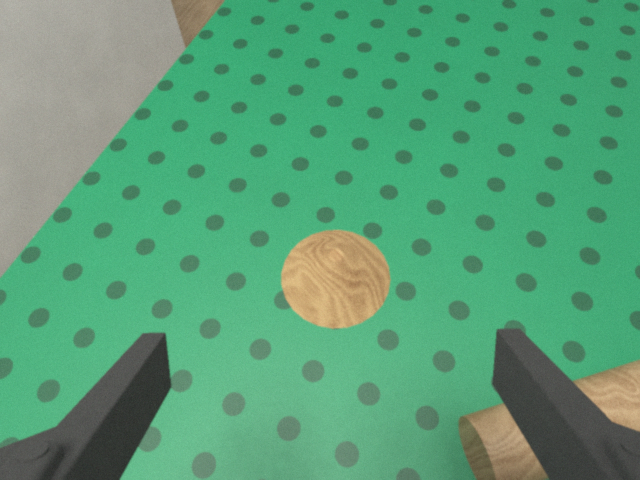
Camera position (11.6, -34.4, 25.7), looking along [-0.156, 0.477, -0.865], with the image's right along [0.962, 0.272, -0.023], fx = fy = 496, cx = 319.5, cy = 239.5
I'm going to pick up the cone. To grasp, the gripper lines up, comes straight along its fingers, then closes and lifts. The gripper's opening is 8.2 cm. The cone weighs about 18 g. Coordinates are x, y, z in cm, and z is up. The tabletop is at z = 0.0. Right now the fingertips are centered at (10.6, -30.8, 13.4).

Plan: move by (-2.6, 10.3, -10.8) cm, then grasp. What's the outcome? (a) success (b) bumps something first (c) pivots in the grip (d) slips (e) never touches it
e

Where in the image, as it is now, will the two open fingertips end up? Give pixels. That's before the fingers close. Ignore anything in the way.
(259, 226) and (409, 224)

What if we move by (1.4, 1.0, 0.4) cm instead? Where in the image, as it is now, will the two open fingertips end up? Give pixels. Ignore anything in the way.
(232, 333) and (562, 329)

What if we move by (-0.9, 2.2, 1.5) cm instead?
(156, 250) and (483, 246)

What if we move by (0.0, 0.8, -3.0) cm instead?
(207, 363) and (469, 360)
